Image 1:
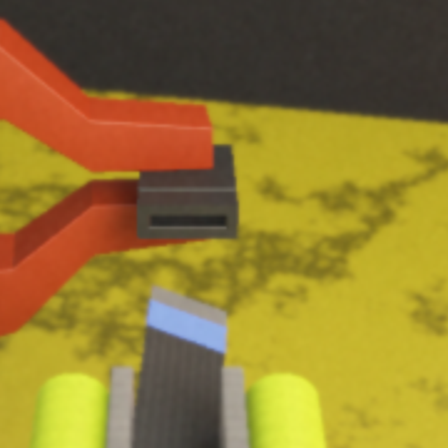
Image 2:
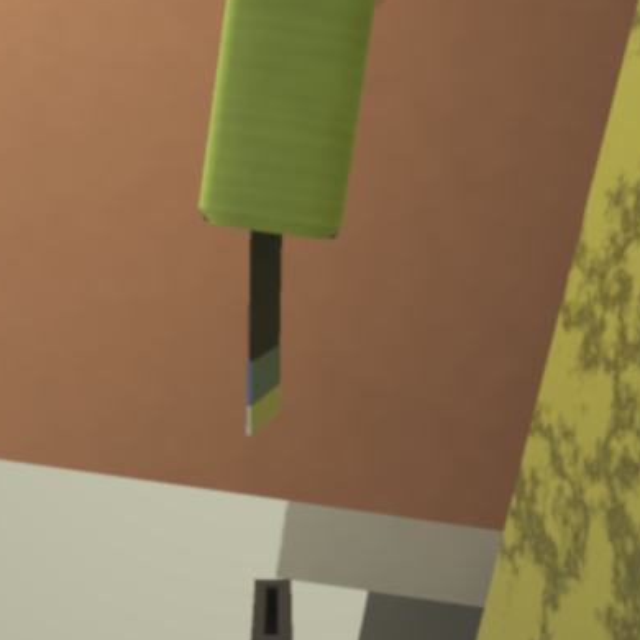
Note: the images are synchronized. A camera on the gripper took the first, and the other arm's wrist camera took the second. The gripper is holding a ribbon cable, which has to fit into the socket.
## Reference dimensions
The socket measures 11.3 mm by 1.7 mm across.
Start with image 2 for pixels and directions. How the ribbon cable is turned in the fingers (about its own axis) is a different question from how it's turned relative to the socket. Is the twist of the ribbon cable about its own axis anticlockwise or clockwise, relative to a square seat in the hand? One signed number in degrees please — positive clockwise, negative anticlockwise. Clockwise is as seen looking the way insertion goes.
+21
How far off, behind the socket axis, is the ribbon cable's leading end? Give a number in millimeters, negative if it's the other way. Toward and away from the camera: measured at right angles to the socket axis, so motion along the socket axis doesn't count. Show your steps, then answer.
Image 2: tip at (263, 421), socket at (272, 608)
Image 1: tip at (188, 300), socket at (187, 221)
Let g be the gap along the axis, d the offset away from image 2's camera, and s the offset to the right in image 2
s ≈ -1.7 mm
In image 2 it looks 23.2 mm out along the axis: 0.85 g + 0.53 d = 23.2
In image 1 it looks 0.0 mm across the axis (right is positive): 1.0 d - 0.01 s = 0.0
Solving: g = 27.3 mm, d = 0.0 mm
Final answer: 0.0
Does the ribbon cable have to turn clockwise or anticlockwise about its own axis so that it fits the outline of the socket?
Anticlockwise
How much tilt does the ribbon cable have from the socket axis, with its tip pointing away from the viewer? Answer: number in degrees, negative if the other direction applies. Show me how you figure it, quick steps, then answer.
Tip at (263, 421)
20 mm back along its center line: (266, 281)
If it were straight, that would be at (266, 280)
The difference has a component of 0.9 px toward the viewer
At about 0.87 px/mm, that's 0.9 / 0.87 = 1.0 mm
Its tail end leans asin(1.0 / 20) = 3° that way, so its tip points away from the viewer
Final answer: +3
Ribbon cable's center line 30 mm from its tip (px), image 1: (177, 435)
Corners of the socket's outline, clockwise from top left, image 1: (150, 216), (225, 216), (225, 226), (150, 226)
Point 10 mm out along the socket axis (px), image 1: (188, 251)
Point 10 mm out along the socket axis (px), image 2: (273, 541)
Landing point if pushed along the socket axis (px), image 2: (260, 608)
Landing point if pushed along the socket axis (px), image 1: (187, 211)
